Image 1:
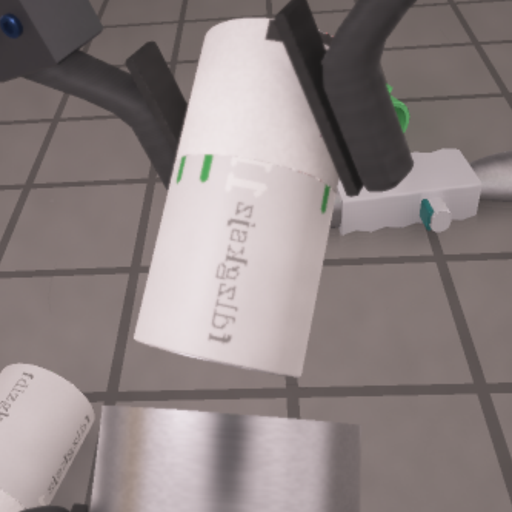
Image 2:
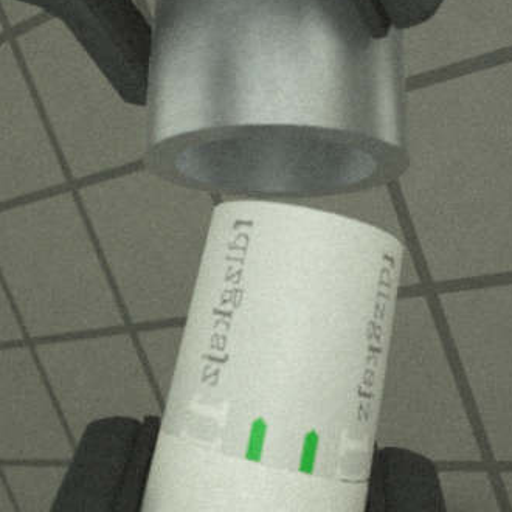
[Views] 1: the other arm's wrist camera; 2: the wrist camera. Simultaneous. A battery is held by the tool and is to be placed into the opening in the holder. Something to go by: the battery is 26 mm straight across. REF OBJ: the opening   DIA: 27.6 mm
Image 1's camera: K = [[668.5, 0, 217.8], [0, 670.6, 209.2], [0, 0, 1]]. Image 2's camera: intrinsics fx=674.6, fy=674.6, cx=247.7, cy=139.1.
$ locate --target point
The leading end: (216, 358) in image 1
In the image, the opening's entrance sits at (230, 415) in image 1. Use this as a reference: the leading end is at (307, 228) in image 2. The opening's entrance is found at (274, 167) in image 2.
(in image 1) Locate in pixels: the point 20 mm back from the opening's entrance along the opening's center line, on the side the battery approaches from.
(239, 278)

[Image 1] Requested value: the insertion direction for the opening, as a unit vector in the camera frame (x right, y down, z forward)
[-0.07, 0.95, -0.30]

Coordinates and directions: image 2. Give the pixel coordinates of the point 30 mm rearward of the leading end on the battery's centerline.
(260, 465)

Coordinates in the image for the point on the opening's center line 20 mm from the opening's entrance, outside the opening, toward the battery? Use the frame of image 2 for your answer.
(272, 316)

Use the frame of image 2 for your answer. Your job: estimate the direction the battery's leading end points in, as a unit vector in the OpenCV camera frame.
[0.22, -0.92, 0.31]

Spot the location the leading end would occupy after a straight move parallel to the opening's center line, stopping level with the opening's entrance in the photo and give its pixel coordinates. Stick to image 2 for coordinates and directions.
(307, 171)

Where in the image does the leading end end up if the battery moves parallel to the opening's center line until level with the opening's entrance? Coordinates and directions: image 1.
(212, 414)

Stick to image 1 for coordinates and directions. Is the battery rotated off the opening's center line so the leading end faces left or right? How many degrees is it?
Left, 8°

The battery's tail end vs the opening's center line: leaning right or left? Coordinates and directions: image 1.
Right

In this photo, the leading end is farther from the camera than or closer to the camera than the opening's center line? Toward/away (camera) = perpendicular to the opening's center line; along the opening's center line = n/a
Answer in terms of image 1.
Farther

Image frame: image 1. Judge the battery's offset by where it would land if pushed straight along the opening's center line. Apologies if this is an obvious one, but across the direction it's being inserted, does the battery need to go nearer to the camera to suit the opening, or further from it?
nearer

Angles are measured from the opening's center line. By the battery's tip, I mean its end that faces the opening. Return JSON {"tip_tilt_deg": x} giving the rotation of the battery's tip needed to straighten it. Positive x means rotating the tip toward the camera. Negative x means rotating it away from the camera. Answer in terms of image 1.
{"tip_tilt_deg": 8}

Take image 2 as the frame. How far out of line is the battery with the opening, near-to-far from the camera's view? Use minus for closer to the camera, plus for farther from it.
+1.6 mm

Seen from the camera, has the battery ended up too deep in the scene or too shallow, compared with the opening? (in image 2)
Too deep
